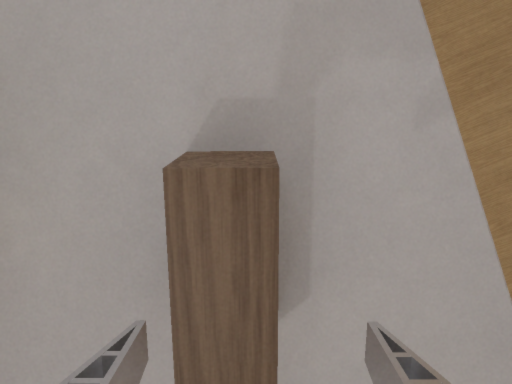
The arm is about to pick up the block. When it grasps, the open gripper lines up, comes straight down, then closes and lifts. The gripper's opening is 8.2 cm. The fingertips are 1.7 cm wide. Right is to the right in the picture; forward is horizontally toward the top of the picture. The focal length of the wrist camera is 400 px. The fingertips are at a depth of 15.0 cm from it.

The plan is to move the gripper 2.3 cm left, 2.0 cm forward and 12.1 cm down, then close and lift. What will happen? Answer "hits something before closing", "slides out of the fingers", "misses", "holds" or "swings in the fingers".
holds
